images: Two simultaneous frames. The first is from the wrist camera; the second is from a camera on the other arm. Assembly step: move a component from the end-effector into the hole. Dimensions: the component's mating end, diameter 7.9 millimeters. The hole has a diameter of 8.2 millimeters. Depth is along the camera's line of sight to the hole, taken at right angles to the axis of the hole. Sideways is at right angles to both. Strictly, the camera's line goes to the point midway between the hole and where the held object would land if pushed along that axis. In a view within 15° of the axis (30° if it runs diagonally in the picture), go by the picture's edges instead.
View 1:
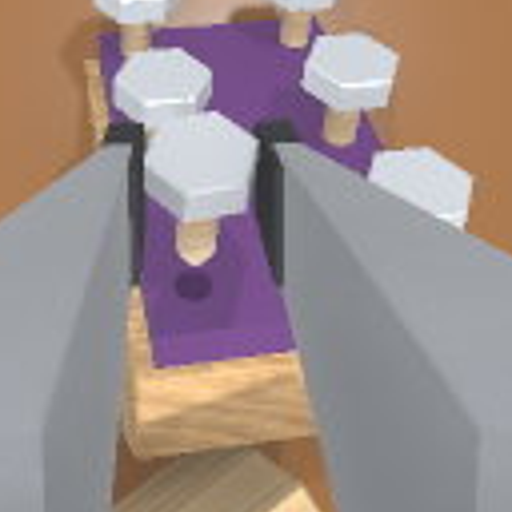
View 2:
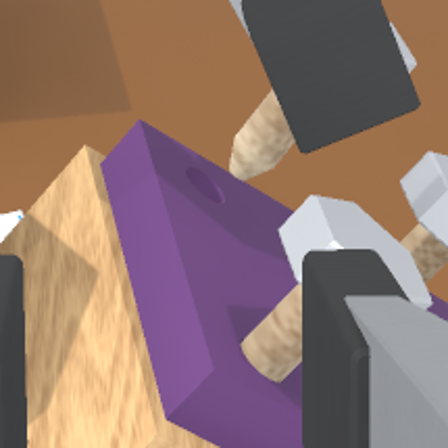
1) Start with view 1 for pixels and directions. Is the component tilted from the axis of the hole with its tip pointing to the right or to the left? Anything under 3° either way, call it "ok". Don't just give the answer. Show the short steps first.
Tip at (195, 259)
30 mm back along its center line: (201, 158)
If it were straight, that would be at (201, 150)
The difference has a component of 0.1 px to the right
At about 5.57 px/mm, that's 0.1 / 5.57 = 0.0 mm
Its rear end leans asin(0.0 / 30) = 0° that way
=> ok

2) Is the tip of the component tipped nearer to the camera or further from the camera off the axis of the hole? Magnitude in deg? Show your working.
Tip at (195, 259)
30 mm back along its center line: (201, 158)
If it were straight, that would be at (201, 150)
The difference has a component of 7.7 px nearer to the camera
At about 3.74 px/mm, that's 7.7 / 3.74 = 2.1 mm
Its rear end leans asin(2.1 / 30) = 4° that way, so its tip points further from the camera
=> further, 4°

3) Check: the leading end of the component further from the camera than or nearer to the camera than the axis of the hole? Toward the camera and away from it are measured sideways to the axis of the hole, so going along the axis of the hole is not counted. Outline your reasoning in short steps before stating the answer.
View 1: tip at (195, 259), hole at (193, 284)
View 2: tip at (237, 173), hole at (205, 185)
Let g be the gap along the axis, d the offset away from view 1's camera, and s the offset to the right in view 1
s ≈ 0.1 mm
In view 1 it looks 5.1 mm out along the axis: 0.63 g + 0.77 d = 5.1
In view 2 it looks 4.7 mm out along the axis: 0.94 g + 0.11 d - 0.33 s = 4.7
Solving: g = 4.7 mm, d = 2.8 mm
=> further
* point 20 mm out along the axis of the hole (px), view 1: (197, 216)
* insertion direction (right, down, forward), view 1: [-0.02, 0.77, 0.64]
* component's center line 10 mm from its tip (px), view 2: (274, 126)
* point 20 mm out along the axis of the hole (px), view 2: (286, 95)
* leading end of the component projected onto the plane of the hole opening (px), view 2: (218, 194)
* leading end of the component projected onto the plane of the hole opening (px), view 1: (194, 274)

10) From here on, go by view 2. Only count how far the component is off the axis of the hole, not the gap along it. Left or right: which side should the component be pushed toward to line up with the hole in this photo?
left

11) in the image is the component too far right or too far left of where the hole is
too far right
